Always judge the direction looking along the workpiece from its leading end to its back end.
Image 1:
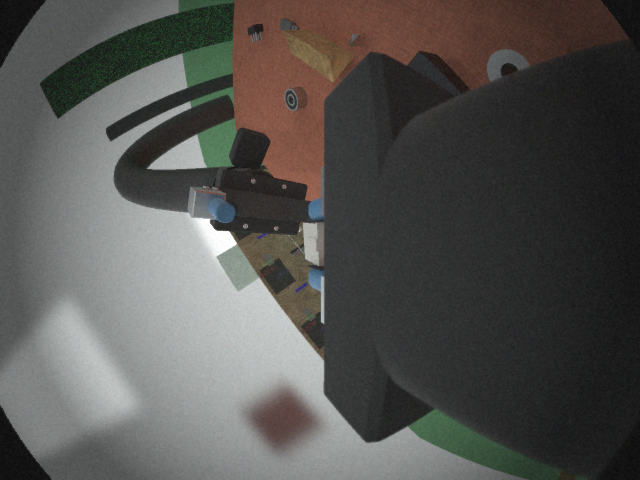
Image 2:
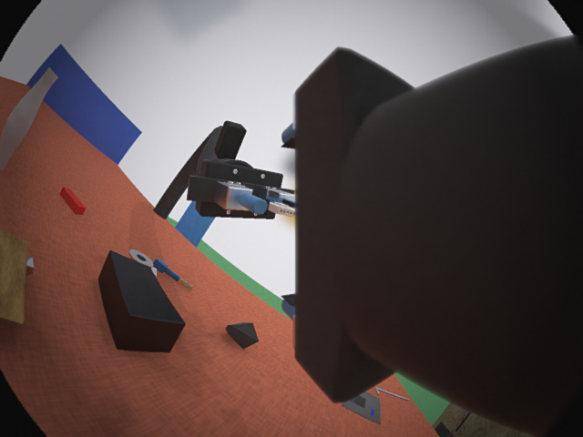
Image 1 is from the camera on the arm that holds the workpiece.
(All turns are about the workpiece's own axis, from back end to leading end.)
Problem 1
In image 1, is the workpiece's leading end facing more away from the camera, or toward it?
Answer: away
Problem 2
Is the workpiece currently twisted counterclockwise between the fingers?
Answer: no
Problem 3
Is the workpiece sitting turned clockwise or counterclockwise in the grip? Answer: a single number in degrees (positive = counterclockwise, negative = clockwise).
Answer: -5.9
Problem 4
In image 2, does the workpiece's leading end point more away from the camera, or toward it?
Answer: toward
